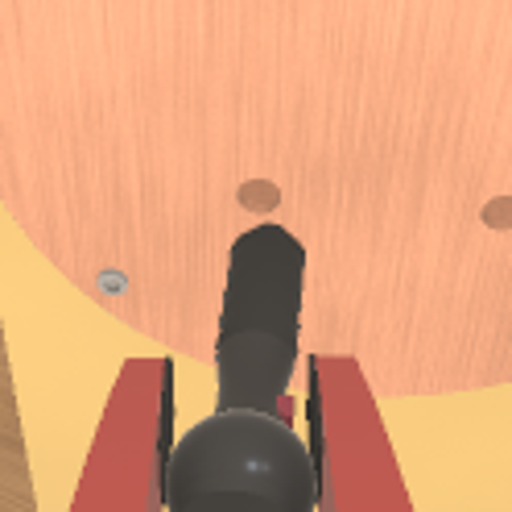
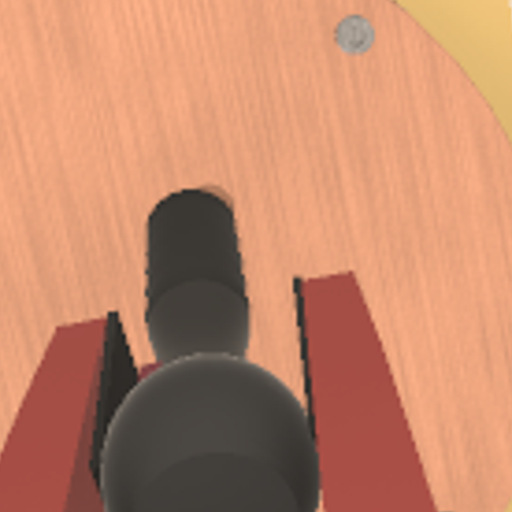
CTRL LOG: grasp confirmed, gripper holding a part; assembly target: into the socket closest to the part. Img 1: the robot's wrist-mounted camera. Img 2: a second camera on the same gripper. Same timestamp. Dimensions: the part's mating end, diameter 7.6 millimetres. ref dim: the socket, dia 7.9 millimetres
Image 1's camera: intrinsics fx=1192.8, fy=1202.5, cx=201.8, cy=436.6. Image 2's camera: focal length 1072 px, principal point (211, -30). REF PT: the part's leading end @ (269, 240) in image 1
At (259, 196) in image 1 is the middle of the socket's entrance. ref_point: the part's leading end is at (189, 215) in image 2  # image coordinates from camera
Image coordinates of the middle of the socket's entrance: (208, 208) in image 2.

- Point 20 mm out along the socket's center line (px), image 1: (249, 275)
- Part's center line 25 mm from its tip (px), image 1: (258, 337)
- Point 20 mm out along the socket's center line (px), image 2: (213, 262)
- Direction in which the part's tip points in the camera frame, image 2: [-0.06, -0.22, 0.97]
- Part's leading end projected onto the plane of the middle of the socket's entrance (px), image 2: (188, 195)
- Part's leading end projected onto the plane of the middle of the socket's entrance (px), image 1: (273, 209)

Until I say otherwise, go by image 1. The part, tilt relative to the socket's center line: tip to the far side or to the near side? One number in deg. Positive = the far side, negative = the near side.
4

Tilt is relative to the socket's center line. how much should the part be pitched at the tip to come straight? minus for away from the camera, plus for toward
+4°

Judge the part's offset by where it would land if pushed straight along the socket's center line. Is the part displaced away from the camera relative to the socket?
Yes

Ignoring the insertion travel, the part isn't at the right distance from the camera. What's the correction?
Bring it closer to the camera.

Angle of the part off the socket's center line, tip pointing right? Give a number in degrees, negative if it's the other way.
0

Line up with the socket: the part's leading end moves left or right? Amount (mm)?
2.7 mm left
